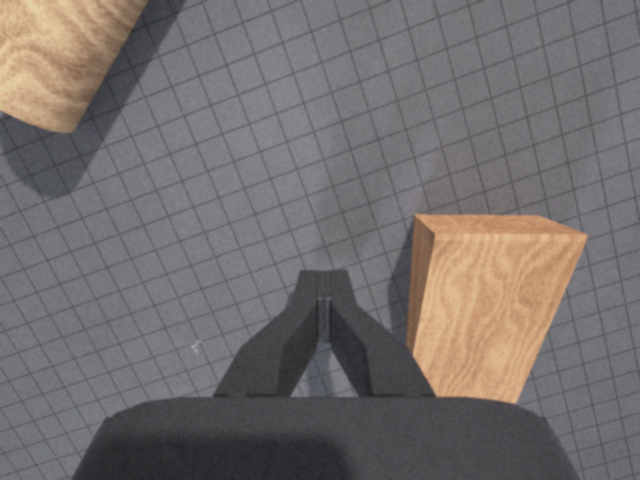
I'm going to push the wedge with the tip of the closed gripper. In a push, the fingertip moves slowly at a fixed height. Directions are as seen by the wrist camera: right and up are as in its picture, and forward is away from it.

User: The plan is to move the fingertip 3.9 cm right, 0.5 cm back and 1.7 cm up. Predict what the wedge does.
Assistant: It slides, and turns clockwise by about 20° (seen from above).

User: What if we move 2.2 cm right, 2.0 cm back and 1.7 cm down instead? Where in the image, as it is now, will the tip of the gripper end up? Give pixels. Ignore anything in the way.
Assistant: (402, 358)

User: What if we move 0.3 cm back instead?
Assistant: (323, 292)

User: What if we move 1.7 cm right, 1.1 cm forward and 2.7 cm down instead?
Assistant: (371, 363)

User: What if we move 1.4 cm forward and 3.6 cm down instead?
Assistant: (323, 384)
